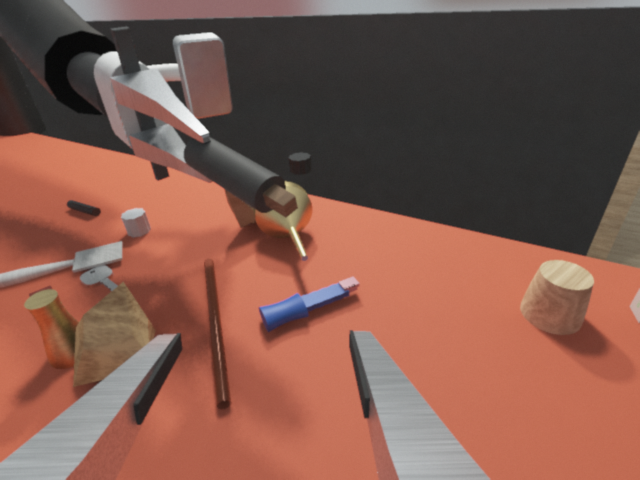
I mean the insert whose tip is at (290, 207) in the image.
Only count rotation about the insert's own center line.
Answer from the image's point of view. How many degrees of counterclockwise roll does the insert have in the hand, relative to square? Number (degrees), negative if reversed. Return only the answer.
12
